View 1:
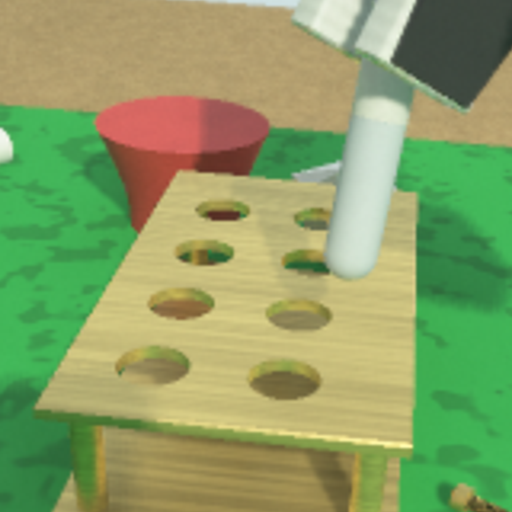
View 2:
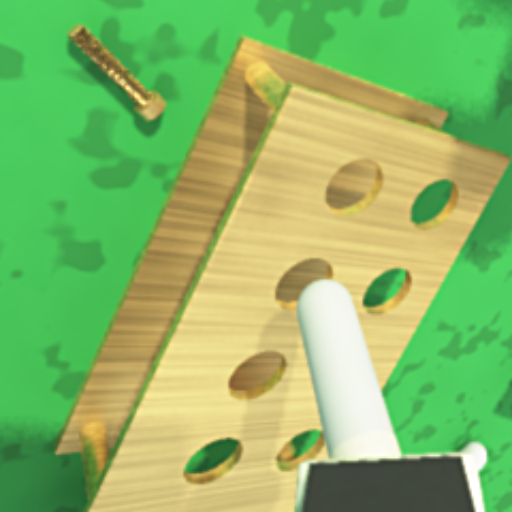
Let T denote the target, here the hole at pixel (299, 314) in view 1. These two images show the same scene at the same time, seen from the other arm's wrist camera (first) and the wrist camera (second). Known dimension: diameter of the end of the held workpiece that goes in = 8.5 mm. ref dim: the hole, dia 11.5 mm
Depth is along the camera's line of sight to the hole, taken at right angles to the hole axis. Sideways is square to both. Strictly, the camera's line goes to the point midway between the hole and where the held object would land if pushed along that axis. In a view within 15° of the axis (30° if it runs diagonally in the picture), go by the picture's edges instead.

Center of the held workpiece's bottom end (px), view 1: [345, 279]
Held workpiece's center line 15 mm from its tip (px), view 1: [365, 184]
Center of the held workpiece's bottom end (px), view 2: [318, 286]
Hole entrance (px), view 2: [304, 284]
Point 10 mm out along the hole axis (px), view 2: [329, 323]
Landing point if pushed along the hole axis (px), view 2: [288, 241]
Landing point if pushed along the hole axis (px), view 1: [340, 343]

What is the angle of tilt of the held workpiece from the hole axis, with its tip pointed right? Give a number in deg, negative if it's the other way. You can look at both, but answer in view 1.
-7

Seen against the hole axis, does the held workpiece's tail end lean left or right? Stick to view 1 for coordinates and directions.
Right

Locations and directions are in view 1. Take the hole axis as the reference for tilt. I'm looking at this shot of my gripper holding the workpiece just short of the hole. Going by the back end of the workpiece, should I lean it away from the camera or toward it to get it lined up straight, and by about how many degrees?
Toward the camera, 14°

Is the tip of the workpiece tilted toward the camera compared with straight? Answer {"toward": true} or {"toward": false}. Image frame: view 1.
{"toward": true}

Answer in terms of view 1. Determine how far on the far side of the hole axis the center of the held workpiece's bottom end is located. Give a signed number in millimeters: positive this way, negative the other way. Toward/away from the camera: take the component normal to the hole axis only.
-8.8

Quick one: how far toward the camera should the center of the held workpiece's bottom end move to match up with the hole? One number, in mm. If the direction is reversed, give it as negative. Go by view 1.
-8.8

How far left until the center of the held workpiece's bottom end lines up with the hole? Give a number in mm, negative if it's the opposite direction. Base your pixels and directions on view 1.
7.2

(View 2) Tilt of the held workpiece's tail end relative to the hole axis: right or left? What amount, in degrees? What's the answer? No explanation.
15° left

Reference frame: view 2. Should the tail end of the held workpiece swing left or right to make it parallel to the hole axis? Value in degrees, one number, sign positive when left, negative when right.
-15
